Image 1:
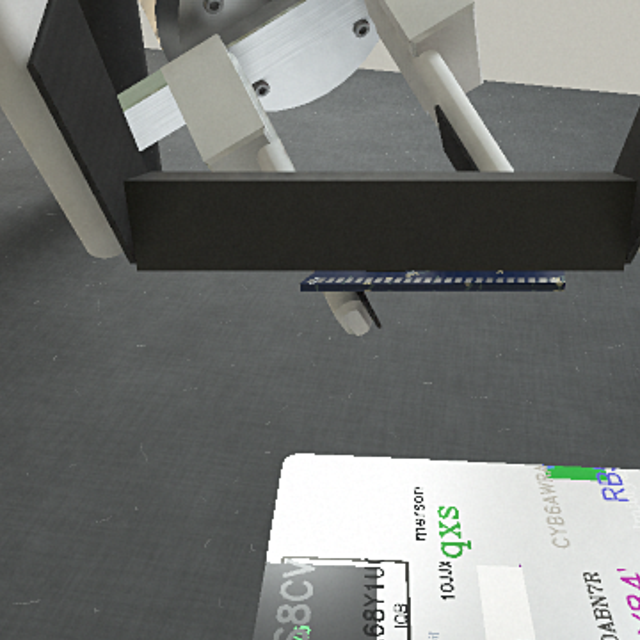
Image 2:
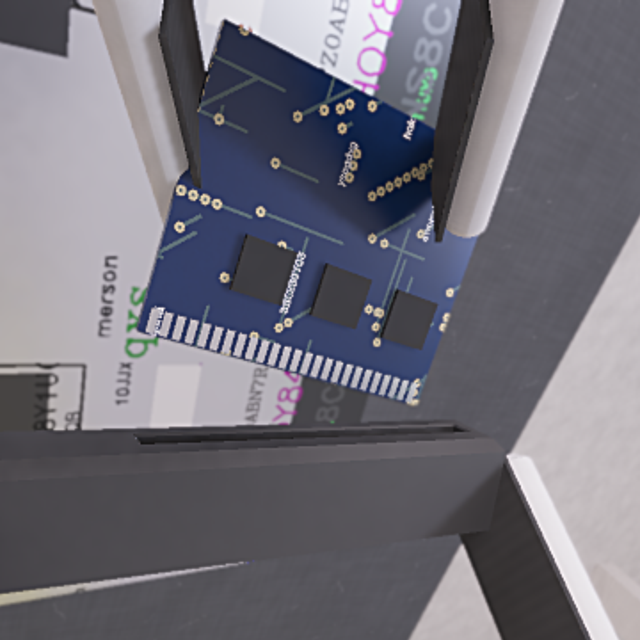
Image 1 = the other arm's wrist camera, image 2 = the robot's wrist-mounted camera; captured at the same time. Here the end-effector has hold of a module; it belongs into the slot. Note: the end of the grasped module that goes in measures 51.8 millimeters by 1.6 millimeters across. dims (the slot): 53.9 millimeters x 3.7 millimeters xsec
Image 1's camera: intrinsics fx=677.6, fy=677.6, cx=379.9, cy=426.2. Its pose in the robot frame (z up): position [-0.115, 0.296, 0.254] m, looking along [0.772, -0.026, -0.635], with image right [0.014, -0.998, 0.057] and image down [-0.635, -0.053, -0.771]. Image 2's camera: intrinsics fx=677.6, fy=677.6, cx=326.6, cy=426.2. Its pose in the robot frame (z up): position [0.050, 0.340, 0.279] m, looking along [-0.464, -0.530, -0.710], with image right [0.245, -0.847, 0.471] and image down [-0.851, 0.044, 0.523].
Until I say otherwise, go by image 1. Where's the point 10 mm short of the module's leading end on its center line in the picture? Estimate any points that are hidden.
[434, 275]
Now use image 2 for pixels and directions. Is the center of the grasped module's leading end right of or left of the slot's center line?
left
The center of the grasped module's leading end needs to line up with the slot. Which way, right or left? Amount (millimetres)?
right, 5.9 mm
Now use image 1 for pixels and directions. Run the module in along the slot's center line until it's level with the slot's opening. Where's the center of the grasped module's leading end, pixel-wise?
[428, 295]
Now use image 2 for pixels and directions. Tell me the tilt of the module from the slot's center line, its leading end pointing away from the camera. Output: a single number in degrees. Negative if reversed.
-6
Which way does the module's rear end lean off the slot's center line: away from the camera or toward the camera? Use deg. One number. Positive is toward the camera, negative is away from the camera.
-6
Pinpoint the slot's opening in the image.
[320, 432]
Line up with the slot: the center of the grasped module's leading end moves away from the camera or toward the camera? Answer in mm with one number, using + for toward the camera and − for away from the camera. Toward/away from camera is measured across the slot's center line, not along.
13.2
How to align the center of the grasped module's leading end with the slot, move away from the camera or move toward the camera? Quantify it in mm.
toward, 13.2 mm
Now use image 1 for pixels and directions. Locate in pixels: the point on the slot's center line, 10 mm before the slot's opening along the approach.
[422, 206]
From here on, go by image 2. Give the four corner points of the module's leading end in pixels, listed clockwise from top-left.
[139, 331], [408, 403], [413, 405], [141, 333]
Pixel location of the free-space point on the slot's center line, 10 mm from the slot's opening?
[329, 367]
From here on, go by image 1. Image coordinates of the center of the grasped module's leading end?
[426, 287]
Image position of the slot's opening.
[425, 214]
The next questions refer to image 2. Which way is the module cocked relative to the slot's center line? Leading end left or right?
left
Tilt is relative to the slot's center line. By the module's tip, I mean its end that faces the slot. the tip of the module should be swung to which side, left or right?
right
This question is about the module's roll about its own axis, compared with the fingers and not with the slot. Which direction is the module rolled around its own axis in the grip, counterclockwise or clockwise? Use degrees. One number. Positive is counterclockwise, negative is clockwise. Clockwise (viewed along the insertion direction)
26
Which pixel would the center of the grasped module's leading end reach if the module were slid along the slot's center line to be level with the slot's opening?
[286, 405]
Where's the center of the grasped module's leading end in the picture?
[290, 372]
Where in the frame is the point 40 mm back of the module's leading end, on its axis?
[369, 128]
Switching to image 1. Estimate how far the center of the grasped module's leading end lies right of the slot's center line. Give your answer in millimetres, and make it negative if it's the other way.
1.0
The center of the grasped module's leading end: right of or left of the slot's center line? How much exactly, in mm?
right, 1.0 mm
